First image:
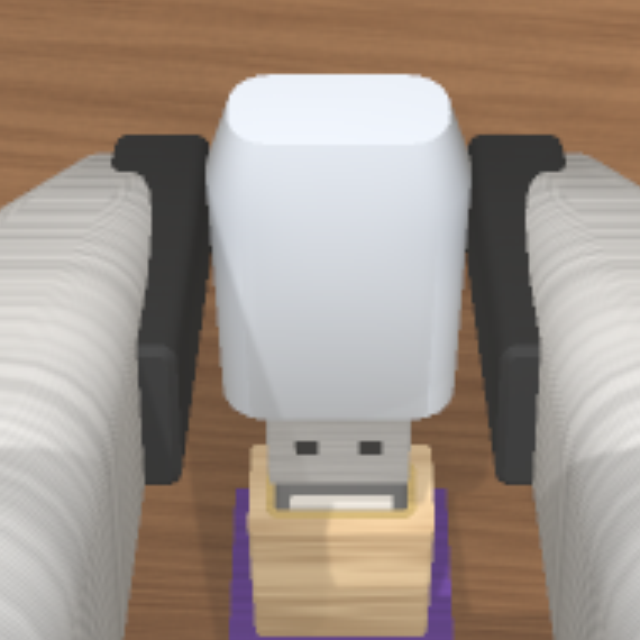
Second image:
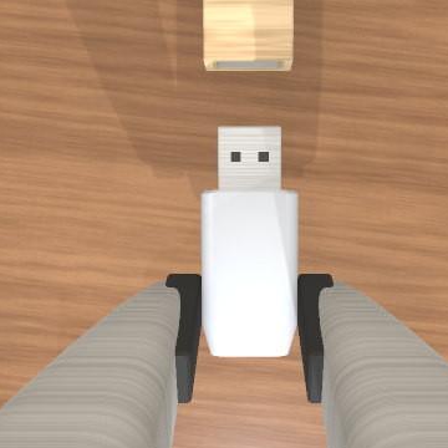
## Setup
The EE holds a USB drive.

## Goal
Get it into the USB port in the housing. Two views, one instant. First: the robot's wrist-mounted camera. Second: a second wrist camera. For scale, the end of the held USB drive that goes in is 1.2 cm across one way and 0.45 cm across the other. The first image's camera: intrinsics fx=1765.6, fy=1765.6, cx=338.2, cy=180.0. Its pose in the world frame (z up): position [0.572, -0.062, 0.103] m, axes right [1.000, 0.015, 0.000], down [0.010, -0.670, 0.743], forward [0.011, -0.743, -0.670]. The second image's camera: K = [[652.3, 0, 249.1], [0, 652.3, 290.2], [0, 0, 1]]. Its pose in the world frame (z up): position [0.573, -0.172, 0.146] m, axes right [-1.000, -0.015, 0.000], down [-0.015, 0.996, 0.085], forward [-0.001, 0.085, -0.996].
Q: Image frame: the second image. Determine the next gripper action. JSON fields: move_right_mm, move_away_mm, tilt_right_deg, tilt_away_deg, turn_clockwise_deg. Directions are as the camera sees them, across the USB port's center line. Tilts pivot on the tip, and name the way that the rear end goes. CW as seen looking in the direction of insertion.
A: {"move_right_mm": -0.2, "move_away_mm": 5.8, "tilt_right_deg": 0, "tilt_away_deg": 0, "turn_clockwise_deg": 0}
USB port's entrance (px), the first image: (341, 488)
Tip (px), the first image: (338, 462)
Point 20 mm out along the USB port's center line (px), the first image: (341, 362)
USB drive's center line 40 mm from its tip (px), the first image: (338, 147)
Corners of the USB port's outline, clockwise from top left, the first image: (275, 465), (406, 465), (408, 511), (274, 511)
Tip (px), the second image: (249, 128)
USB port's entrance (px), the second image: (248, 64)
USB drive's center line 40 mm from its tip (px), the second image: (249, 334)
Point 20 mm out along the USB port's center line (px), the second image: (248, 166)
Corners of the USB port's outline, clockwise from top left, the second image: (216, 61), (280, 61), (279, 67), (217, 67)
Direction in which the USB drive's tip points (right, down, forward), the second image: [0.00, -1.00, -0.09]
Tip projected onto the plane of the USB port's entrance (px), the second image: (249, 56)
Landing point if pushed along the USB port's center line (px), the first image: (338, 542)
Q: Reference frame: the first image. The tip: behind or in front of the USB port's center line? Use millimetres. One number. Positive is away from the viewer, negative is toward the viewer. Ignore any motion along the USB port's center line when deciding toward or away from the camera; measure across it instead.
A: -5.8
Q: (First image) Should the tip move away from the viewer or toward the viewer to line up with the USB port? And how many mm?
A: Away, 5.8 mm
